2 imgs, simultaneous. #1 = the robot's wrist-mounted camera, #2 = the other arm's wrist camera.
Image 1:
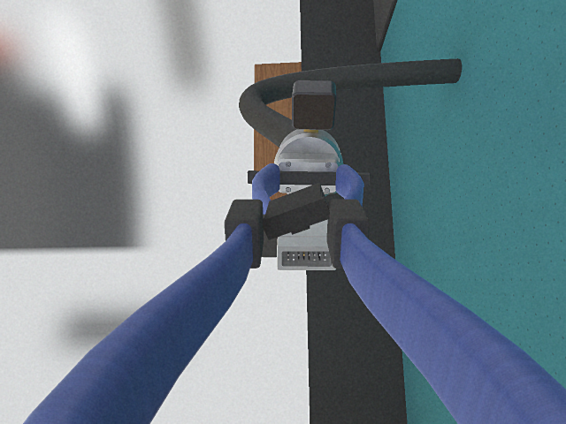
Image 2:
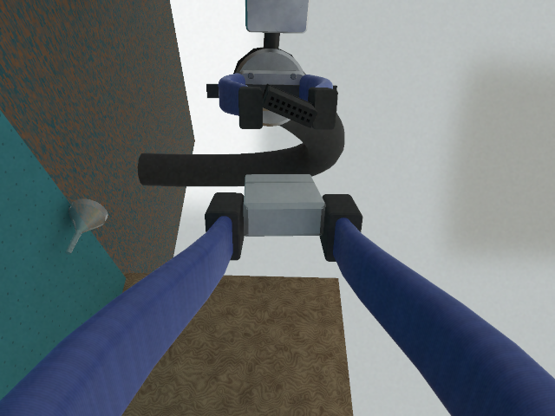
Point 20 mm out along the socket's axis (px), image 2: (275,174)
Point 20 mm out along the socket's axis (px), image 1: (308,282)
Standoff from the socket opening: 7 mm
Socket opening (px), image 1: (306,258)
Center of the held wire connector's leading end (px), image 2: (290,109)
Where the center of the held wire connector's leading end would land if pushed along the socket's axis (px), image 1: (296,194)
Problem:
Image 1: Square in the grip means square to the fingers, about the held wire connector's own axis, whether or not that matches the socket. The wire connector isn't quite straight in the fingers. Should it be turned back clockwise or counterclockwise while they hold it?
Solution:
It should be turned back clockwise, 21.9 degrees.
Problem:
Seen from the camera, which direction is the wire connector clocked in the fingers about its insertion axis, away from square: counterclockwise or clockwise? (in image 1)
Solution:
counterclockwise
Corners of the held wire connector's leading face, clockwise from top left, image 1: (268,201), (319,182), (325,198), (275,216)
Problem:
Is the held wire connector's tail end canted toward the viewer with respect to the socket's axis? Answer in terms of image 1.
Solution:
Yes
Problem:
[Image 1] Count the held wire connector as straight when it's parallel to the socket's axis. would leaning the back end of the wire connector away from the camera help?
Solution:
yes
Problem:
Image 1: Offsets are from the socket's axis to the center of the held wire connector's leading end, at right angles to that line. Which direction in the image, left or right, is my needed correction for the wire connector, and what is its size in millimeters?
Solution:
Right, 2 mm
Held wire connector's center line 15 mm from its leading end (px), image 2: (288,104)
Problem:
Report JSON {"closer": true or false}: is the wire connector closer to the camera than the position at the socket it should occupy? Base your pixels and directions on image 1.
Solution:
{"closer": true}
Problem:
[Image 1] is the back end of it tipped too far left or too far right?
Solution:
left
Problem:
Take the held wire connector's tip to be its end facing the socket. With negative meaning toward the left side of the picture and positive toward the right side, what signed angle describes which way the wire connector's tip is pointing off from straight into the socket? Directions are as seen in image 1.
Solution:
+1.9°
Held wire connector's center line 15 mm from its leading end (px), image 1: (296,212)
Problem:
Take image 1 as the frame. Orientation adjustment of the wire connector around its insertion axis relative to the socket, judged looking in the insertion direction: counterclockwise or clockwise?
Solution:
clockwise
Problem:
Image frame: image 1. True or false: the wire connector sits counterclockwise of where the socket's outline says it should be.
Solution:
True.
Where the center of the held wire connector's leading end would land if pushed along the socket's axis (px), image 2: (292,112)
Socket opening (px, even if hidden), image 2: (278,188)
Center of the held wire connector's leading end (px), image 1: (296,199)
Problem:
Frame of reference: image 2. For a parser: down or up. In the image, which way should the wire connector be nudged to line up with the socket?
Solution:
down
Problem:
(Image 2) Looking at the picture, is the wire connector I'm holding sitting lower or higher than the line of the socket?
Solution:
higher
